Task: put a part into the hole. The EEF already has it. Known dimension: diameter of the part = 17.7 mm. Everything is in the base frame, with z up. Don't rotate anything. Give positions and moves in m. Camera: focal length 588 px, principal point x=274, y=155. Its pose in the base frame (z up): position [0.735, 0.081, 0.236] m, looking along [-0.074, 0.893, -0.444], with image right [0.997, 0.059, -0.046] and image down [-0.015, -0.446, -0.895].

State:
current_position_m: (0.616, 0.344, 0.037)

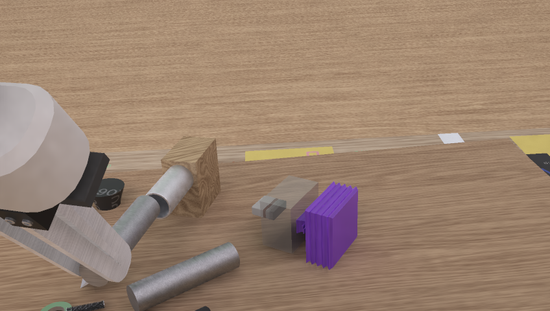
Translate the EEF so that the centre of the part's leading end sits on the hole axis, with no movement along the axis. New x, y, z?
(0.615, 0.344, 0.029)
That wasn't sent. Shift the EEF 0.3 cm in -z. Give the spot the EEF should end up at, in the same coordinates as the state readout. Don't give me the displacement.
(0.616, 0.344, 0.034)
